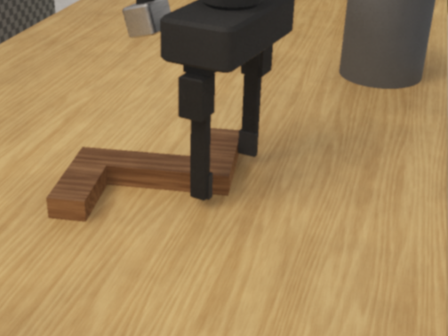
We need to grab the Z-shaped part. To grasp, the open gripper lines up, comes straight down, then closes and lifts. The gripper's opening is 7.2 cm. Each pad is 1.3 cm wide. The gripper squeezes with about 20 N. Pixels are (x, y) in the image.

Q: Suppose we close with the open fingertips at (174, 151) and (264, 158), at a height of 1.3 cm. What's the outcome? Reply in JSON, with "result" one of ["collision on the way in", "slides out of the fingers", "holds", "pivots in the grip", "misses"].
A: {"result": "holds"}
